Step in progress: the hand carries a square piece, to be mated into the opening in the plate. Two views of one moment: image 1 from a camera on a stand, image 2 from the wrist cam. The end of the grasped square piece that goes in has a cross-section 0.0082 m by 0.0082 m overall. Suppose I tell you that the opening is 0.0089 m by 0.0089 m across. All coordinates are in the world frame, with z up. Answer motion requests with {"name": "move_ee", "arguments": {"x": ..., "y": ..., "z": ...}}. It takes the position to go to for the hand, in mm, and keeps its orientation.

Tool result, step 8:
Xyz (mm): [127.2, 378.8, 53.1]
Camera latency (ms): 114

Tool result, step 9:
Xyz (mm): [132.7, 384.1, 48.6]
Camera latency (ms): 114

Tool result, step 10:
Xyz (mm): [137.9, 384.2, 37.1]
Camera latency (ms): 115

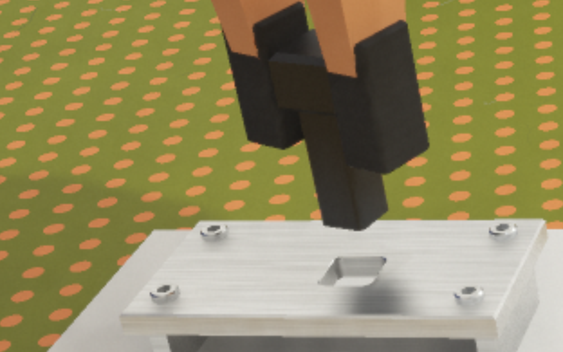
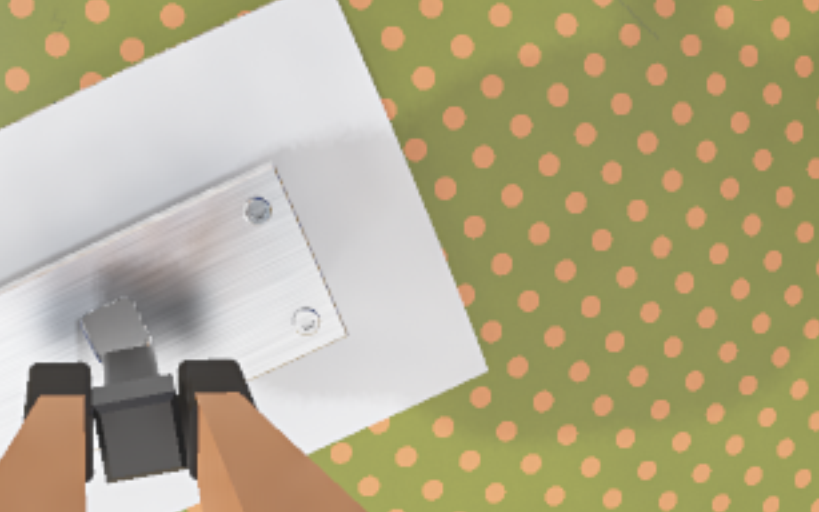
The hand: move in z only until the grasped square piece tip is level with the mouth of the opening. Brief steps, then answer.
Now at [137.9, 384.2, 37.1]
Move by [0.0, 0.0, -6.7]
x: 137.9 + 0.0 = 137.9
y: 384.2 + 0.0 = 384.2
z: 37.1 - 6.7 = 30.4
So: {"name": "move_ee", "arguments": {"x": 137.9, "y": 384.2, "z": 30.4}}
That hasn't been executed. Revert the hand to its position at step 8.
{"name": "move_ee", "arguments": {"x": 127.2, "y": 378.8, "z": 53.1}}
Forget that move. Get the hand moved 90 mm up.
{"name": "move_ee", "arguments": {"x": 137.9, "y": 384.2, "z": 127.1}}
